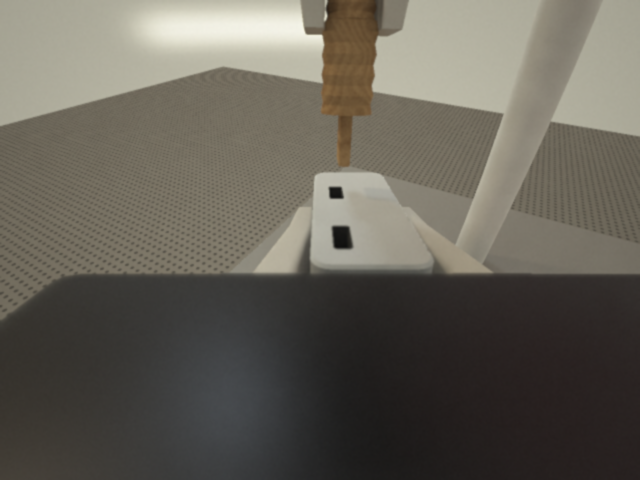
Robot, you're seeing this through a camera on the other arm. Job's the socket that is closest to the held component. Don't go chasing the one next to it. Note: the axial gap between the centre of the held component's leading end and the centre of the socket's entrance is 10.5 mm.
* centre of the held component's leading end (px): (342, 162)
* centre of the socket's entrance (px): (335, 192)
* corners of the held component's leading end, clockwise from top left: (336, 158), (346, 158), (349, 166), (338, 166)
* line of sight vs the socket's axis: 71°
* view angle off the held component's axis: 76°
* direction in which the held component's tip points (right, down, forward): [-0.02, 0.88, 0.47]
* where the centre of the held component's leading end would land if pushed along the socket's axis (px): (341, 190)

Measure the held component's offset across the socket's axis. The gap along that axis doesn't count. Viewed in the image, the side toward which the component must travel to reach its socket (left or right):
Left

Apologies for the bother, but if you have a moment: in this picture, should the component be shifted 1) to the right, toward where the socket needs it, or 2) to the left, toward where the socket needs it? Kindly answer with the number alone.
2

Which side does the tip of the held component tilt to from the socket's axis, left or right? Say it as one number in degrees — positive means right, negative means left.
-1

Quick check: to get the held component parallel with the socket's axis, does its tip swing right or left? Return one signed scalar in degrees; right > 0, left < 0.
+1
